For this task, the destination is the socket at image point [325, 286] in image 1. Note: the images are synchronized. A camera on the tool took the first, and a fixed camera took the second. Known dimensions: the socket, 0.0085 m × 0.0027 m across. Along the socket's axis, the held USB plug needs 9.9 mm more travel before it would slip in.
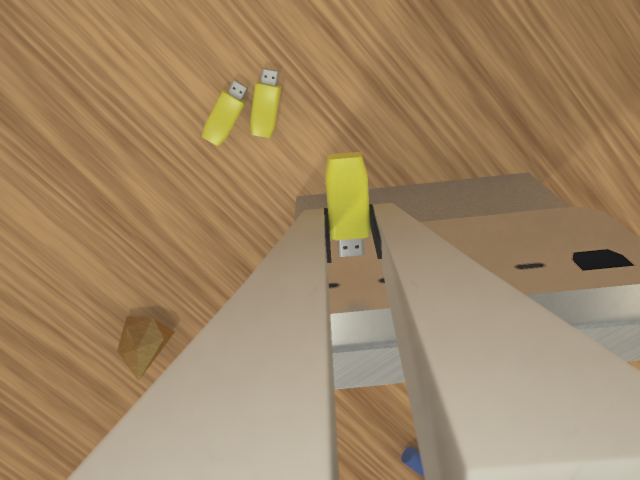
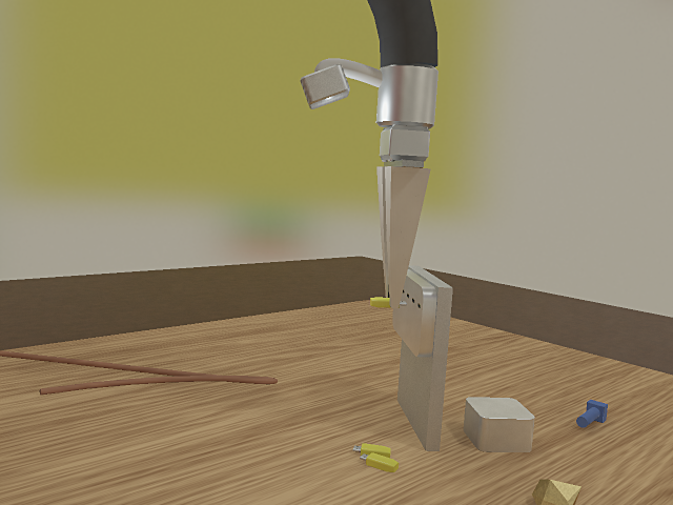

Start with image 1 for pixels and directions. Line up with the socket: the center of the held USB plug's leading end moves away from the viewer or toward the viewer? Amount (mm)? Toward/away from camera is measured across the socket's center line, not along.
toward, 0.2 mm

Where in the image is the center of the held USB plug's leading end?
[351, 255]

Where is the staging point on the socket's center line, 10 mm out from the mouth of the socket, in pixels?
[321, 258]

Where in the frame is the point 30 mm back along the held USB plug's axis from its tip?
[345, 163]

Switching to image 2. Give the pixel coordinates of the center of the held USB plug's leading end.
[406, 303]

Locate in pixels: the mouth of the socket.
[419, 305]

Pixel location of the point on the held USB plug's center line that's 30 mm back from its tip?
[373, 302]

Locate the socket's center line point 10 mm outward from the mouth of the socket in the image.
[408, 305]

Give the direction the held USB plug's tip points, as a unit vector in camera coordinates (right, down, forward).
[1.00, 0.05, 0.08]

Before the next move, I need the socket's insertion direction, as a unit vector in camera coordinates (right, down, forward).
[0.99, 0.05, 0.10]

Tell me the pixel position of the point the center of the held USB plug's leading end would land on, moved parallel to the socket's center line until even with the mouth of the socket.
[416, 303]

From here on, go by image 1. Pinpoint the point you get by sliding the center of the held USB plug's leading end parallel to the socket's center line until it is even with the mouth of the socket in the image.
[354, 283]

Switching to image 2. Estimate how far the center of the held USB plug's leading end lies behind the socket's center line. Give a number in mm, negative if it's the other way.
9.3

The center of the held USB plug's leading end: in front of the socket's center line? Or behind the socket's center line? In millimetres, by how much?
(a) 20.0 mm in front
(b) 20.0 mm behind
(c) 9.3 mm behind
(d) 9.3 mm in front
c
